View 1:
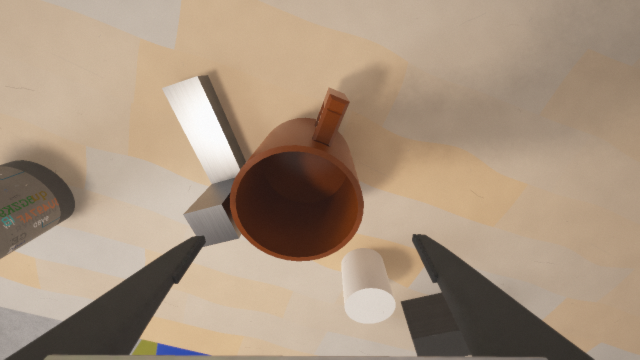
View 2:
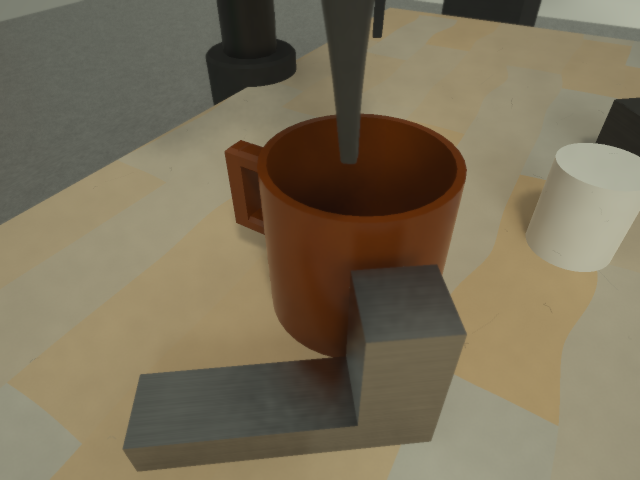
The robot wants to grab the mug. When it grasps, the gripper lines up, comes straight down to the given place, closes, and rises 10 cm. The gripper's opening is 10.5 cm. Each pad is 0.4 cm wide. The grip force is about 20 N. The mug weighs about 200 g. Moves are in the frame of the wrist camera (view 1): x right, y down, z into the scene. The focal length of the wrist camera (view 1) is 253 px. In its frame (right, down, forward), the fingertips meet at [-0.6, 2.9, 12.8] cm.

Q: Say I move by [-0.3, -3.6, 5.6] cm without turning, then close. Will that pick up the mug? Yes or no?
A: Yes

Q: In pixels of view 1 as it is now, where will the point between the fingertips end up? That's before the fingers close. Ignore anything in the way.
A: [306, 171]

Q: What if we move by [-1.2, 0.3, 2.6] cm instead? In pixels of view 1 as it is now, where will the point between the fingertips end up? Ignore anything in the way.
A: [289, 232]

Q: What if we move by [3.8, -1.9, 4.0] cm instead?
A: [368, 196]

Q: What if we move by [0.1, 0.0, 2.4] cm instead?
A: [311, 228]

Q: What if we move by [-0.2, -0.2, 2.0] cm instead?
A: [305, 226]
